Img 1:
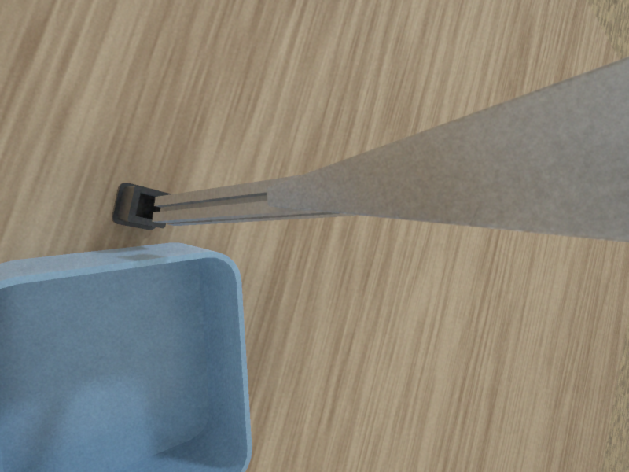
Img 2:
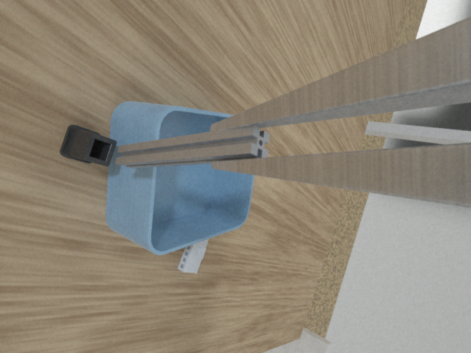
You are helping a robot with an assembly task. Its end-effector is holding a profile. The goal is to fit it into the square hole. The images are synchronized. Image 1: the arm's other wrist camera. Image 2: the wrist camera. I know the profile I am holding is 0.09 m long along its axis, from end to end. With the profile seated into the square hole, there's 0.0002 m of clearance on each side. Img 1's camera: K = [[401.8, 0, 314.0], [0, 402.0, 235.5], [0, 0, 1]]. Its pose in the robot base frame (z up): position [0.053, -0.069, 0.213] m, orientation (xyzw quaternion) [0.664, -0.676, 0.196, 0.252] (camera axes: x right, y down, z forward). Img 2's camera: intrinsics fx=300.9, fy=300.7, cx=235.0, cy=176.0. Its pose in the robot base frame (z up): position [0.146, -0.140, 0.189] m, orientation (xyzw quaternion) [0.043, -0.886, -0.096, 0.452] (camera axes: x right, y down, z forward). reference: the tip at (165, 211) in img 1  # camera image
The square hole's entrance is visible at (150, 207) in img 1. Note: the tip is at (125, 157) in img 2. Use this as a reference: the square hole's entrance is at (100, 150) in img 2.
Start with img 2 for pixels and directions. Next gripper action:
Swing the profile's tail end 12° toward the bottom of the picture and 7° to the far side, pivoting on its tip. Move the profile 1.4 mm to the near side. Then slide it straight in.
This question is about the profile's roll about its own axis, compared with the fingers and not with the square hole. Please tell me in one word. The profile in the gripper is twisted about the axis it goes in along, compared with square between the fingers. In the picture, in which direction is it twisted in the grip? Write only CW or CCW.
CW
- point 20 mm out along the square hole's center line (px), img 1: (164, 208)
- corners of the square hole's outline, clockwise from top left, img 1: (140, 193), (164, 198), (159, 221), (135, 216)
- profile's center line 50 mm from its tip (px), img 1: (246, 203)
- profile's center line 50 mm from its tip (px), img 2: (186, 150)
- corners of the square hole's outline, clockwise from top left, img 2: (95, 138), (111, 144), (105, 160), (89, 156)
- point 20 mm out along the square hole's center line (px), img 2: (120, 156)
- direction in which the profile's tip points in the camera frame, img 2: [-0.76, 0.01, 0.65]
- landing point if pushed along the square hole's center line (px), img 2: (103, 150)
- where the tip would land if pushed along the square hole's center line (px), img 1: (150, 210)
